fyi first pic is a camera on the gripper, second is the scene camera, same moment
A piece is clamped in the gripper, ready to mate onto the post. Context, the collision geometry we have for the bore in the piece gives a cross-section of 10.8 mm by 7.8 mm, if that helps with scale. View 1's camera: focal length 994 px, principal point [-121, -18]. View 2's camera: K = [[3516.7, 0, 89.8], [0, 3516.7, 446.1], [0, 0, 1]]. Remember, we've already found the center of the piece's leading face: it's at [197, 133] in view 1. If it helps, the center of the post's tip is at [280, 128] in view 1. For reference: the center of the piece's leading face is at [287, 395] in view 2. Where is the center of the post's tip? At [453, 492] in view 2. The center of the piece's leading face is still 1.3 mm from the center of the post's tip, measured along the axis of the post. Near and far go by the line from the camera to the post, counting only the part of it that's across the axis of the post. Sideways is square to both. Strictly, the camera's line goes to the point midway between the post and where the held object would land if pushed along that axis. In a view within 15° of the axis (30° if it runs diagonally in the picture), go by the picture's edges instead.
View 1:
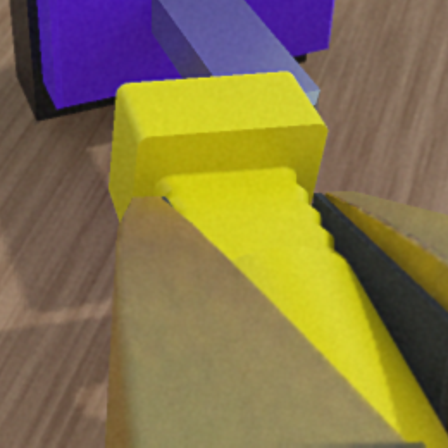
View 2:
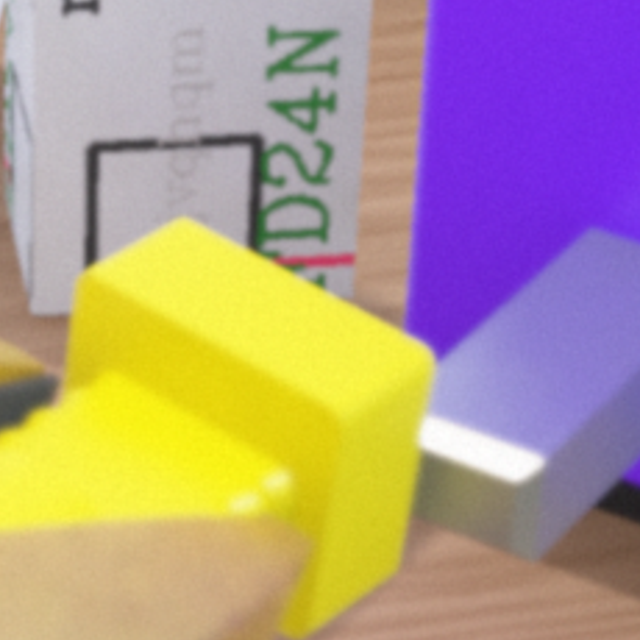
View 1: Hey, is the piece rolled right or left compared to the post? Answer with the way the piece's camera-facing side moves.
Right
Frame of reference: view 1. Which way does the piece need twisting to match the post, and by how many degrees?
Counterclockwise, 5°
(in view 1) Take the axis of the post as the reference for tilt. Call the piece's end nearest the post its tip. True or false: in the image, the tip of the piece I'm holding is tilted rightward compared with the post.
True
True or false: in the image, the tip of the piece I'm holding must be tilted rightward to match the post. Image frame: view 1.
False
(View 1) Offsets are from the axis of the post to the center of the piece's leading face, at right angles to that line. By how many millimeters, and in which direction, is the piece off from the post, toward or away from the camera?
8.3 mm toward the camera
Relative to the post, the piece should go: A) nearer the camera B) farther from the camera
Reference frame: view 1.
B
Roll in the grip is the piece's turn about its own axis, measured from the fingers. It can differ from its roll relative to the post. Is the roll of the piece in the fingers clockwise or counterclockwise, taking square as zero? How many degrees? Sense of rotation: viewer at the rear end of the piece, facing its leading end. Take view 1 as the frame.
Counterclockwise, 4°
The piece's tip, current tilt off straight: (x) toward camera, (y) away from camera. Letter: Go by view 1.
y
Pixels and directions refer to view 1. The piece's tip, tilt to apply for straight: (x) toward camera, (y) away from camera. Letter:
x
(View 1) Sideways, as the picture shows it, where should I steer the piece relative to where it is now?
Further right
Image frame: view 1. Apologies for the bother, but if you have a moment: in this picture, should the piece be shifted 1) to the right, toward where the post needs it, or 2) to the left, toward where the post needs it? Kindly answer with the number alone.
1
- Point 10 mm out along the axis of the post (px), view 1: [324, 185]
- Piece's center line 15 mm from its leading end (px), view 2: [132, 494]
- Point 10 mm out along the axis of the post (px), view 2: [371, 571]
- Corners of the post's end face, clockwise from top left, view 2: [397, 435], [517, 479], [510, 550], [392, 506]
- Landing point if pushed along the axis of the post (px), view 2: [298, 386]
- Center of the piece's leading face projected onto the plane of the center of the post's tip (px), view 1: [192, 126]
